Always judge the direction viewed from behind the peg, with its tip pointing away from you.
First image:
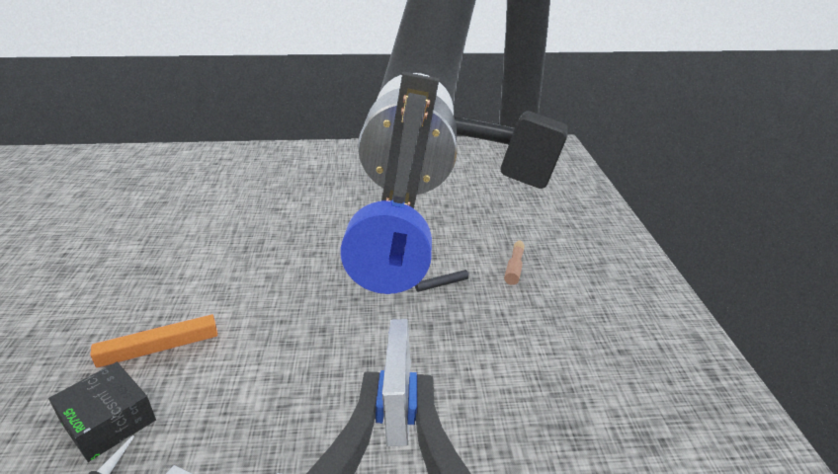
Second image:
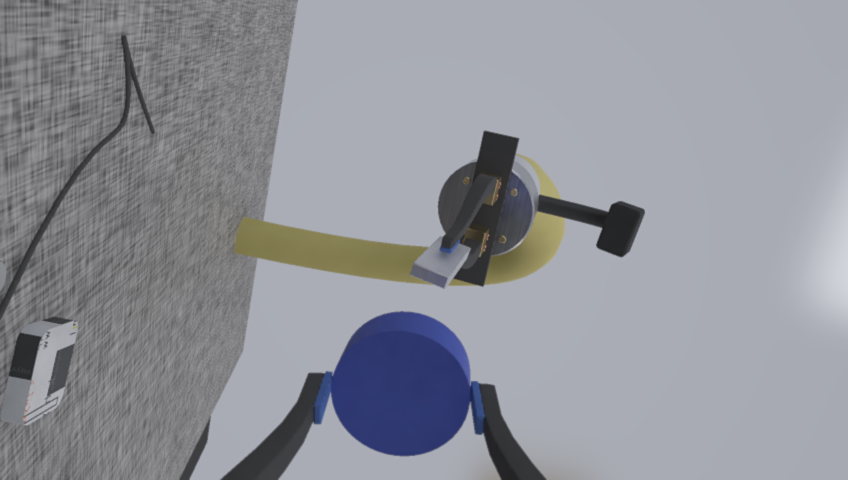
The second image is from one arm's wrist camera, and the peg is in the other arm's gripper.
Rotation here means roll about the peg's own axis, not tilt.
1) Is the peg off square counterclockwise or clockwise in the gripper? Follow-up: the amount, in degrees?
Counterclockwise, 6.8°

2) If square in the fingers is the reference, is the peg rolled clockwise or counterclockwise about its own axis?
Counterclockwise
